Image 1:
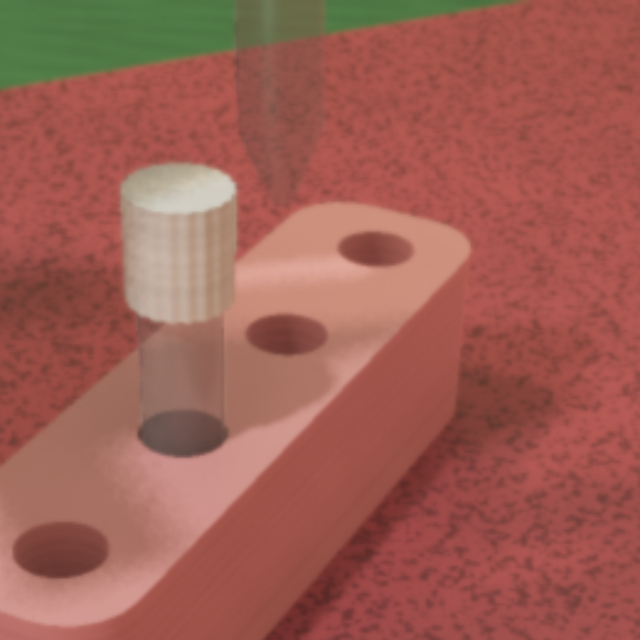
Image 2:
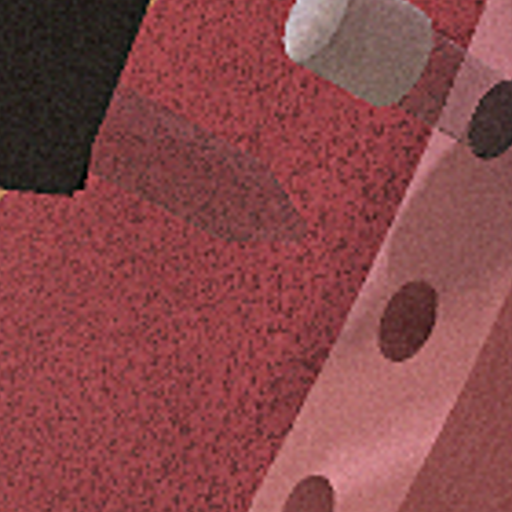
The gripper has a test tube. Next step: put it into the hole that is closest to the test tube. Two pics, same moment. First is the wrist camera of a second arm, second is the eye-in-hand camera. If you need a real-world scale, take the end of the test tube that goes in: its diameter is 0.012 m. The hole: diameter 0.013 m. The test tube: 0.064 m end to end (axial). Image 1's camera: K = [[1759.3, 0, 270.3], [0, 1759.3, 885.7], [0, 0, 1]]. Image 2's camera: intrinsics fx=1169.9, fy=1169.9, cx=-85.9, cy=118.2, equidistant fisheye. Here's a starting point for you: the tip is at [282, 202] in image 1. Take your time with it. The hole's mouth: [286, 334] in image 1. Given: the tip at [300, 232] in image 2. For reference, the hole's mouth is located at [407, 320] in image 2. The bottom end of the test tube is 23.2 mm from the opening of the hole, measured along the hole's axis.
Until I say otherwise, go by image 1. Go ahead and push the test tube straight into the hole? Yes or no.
No. Tilt the test tube's tail end 2° right, pivoting on its tip. Shift the test tube 1.2 mm right and 4.9 mm away from the camera. Then push it straight in.
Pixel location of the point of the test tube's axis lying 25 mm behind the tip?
[279, 22]
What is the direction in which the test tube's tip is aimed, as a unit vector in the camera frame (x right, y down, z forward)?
[0.02, 0.67, 0.74]
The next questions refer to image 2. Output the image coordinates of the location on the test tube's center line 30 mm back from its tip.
[128, 139]
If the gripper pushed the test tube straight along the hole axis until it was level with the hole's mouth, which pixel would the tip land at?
[417, 288]
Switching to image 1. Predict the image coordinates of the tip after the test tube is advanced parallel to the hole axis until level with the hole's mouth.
[278, 349]
